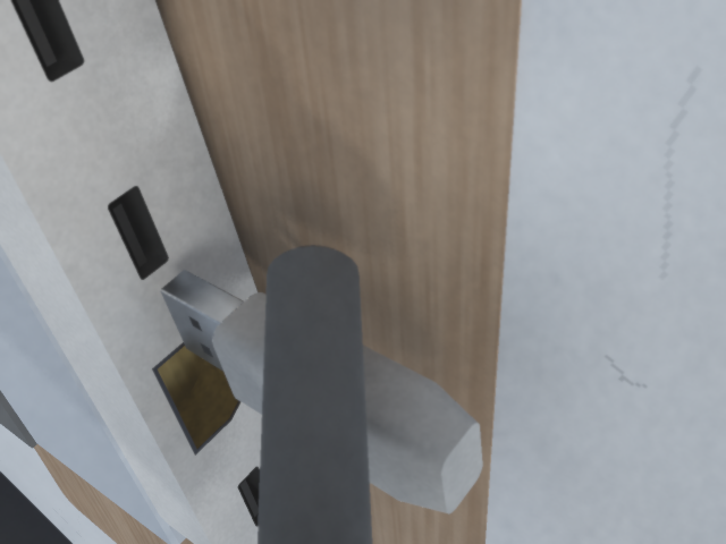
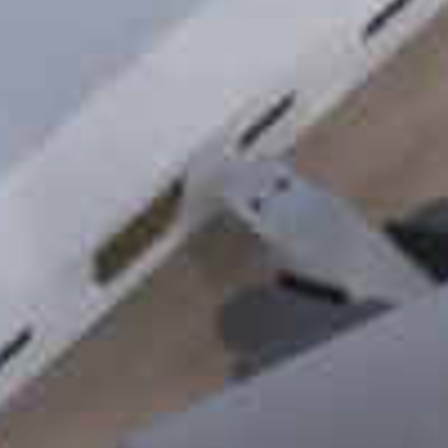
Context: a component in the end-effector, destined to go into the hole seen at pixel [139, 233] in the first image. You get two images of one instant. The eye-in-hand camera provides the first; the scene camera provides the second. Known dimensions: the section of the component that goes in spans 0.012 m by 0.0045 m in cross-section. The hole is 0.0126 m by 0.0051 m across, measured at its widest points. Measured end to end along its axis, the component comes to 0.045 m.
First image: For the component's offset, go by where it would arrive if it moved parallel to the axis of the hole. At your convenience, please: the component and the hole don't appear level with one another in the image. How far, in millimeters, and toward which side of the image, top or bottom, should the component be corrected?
Toward the top, 6.5 mm
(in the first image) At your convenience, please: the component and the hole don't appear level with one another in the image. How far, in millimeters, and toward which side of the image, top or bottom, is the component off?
Toward the bottom, 6.5 mm
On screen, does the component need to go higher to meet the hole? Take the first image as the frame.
Yes
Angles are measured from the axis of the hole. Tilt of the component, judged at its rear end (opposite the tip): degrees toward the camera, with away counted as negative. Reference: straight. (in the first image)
-4°
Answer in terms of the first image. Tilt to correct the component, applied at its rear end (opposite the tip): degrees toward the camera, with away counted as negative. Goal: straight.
4°
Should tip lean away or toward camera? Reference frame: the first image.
away
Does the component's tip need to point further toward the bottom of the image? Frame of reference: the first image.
Yes
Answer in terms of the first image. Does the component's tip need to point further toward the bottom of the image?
Yes
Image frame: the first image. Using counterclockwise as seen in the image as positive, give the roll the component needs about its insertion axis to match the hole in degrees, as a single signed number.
-2
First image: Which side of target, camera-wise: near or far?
Far.
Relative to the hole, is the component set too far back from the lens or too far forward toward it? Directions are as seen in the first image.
Too far back from the lens, 9.0 mm.
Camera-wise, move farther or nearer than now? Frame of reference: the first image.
Nearer
